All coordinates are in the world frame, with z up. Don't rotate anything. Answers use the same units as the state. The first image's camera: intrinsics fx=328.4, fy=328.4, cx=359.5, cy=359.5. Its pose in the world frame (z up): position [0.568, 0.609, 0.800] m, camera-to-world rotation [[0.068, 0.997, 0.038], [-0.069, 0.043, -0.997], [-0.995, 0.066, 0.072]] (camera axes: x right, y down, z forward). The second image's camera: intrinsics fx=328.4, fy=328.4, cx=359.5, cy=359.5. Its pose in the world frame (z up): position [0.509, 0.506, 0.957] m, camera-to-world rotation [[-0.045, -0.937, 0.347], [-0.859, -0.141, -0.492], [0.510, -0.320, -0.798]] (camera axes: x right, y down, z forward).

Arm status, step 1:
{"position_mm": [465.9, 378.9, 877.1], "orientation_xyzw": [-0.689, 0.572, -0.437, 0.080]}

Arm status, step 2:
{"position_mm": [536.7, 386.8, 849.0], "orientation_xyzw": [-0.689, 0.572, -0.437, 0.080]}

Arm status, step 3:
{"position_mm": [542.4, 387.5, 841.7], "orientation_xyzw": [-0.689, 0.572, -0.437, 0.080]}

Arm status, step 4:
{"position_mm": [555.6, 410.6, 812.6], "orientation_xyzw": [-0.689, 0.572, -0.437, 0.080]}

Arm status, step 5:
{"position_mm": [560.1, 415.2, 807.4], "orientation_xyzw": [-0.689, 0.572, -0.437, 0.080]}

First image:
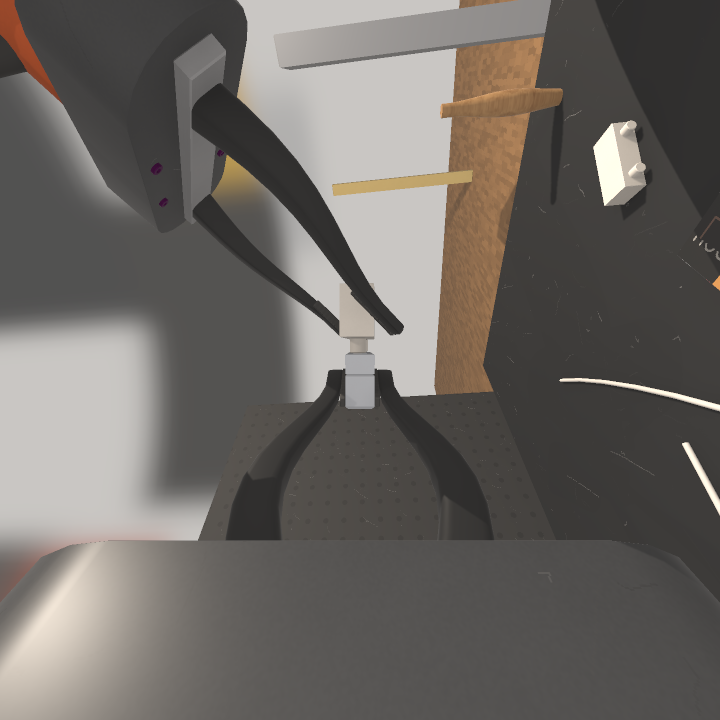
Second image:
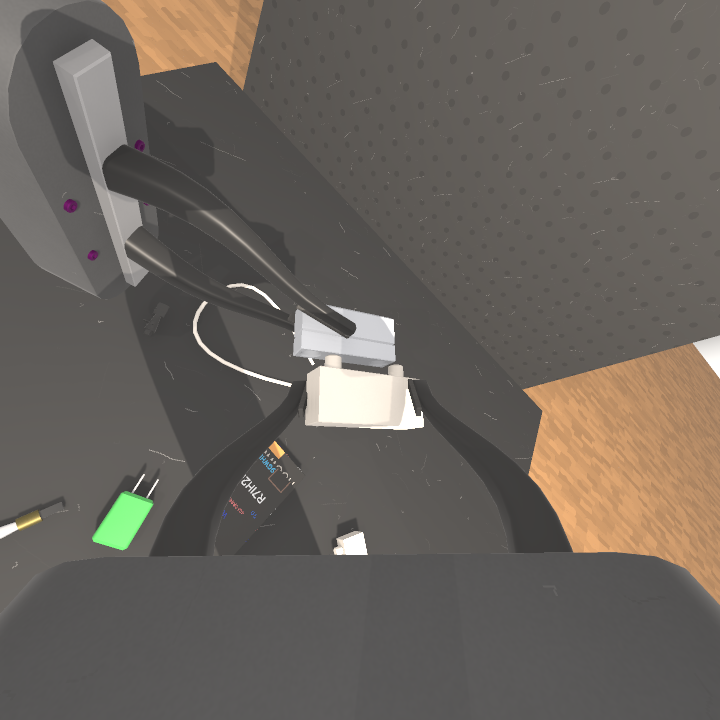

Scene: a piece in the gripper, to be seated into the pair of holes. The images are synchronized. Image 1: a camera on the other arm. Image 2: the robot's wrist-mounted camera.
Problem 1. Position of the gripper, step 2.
[536.7, 386.8, 849.0]
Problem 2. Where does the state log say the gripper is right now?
[560.1, 415.2, 807.4]
